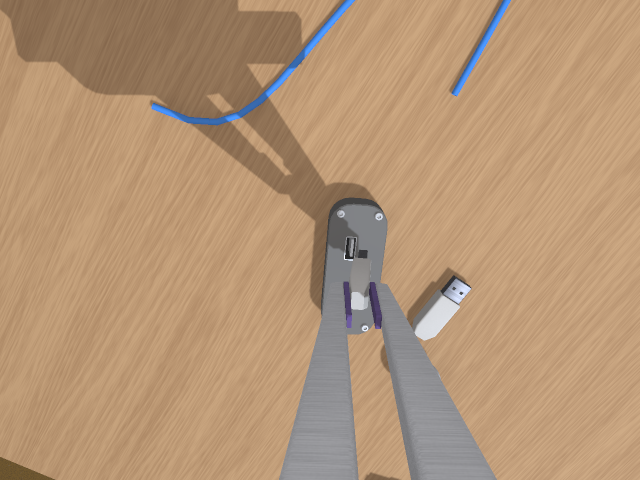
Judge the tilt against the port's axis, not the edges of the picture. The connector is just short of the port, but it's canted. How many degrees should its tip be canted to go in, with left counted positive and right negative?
+10°
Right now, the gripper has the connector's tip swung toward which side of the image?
Right
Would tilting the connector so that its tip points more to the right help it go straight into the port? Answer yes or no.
no
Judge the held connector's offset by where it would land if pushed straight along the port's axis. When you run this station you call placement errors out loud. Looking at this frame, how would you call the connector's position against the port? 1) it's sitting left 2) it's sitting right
2
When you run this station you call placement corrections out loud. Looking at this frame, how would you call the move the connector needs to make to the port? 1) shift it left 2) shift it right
1
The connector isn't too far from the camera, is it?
Yes, it is.
